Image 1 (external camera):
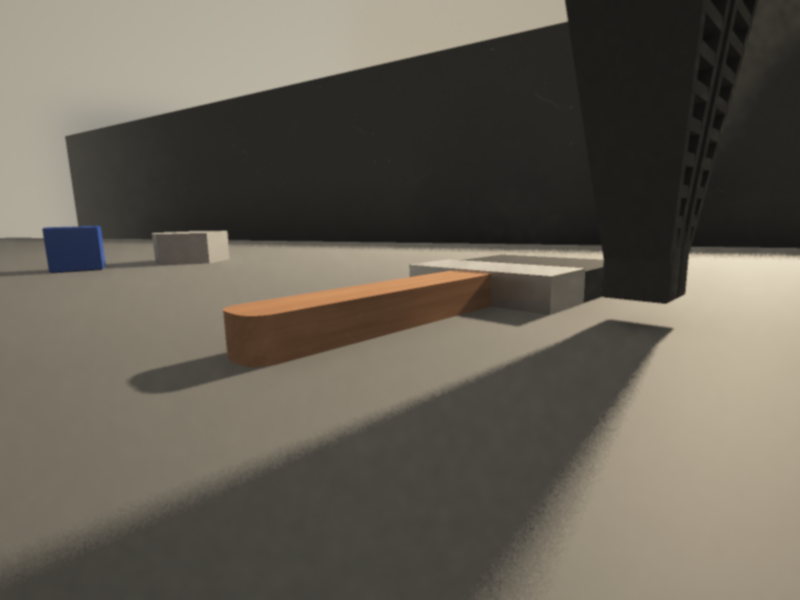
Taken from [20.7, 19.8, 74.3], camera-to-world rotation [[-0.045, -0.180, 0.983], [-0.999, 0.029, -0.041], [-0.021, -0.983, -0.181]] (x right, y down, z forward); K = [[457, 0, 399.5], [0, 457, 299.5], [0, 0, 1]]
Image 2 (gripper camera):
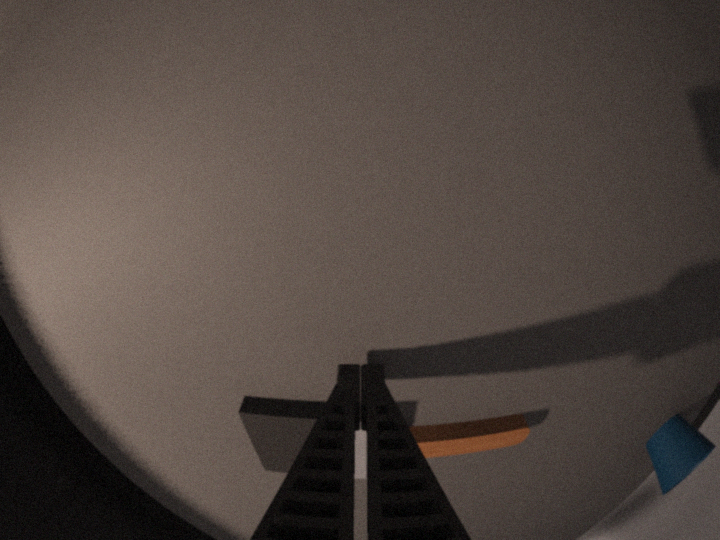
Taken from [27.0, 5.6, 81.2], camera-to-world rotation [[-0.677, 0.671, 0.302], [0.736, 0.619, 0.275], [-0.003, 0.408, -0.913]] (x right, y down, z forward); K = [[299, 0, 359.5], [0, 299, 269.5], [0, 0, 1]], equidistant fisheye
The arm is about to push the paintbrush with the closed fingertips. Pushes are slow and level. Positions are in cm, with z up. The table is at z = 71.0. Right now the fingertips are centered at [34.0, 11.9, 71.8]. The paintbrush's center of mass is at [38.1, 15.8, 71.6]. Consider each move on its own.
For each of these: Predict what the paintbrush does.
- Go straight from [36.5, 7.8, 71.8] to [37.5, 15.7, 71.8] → It slides along with almost no turn.
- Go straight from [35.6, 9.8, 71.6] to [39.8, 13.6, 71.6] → It slides, and turns counterclockwise by about 20° (seen from above).
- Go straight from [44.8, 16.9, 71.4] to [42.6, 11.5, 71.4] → It slides, and turns clockwise by about 25° (seen from above).
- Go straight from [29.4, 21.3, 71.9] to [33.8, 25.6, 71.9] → It slides, and turns clockwise by about 25° (seen from above).
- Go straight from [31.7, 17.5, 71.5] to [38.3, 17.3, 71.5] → It slides, and turns clockwise by about 25° (seen from above).
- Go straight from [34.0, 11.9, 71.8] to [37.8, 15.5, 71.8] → It slides along with almost no turn.
